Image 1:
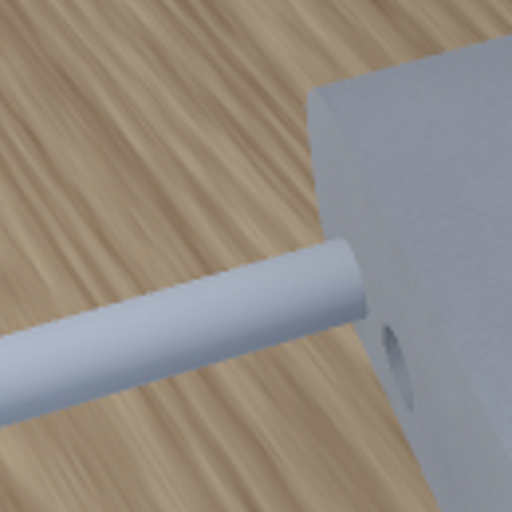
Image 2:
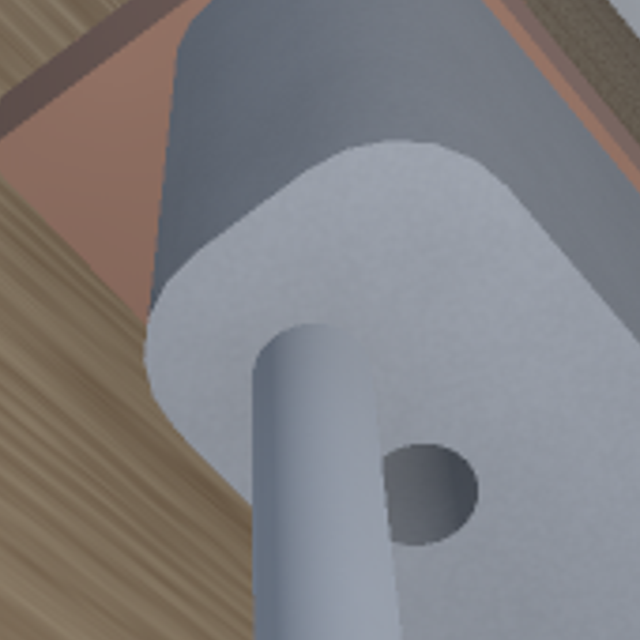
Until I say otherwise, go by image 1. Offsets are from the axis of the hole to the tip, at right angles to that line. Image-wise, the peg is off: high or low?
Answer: High
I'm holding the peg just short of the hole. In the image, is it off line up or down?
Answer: up
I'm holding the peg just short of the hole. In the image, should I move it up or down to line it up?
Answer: down
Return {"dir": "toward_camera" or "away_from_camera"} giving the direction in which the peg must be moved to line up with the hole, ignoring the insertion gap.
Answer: {"dir": "toward_camera"}
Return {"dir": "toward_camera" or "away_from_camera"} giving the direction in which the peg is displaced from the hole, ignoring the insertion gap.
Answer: {"dir": "away_from_camera"}
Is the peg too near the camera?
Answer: No
